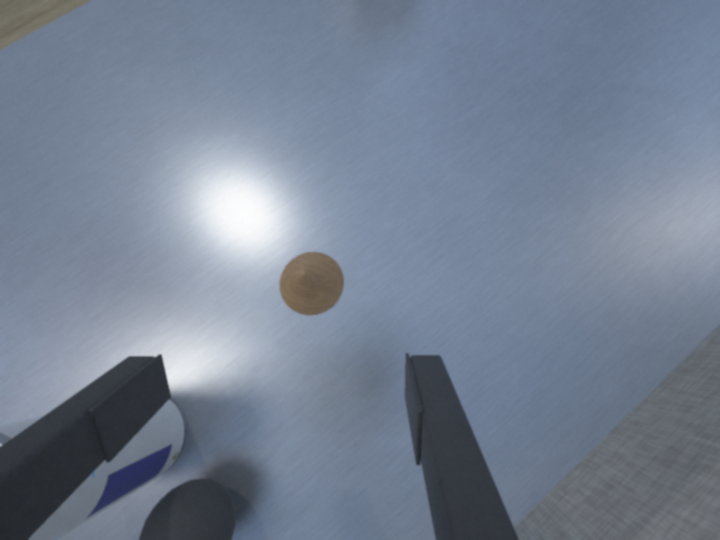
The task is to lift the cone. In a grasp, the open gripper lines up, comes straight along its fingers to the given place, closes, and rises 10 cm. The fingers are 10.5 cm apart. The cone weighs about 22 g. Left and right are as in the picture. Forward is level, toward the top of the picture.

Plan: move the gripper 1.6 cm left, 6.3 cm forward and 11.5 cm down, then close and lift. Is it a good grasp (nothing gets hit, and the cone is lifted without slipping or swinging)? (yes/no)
no

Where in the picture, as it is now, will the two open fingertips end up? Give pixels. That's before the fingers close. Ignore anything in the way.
[248, 286] and [368, 284]

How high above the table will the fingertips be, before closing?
1.7 cm

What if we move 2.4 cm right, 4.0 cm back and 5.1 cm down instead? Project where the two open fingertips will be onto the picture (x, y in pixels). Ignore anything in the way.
[256, 441] and [440, 442]

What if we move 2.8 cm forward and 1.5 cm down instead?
[195, 316] and [399, 314]
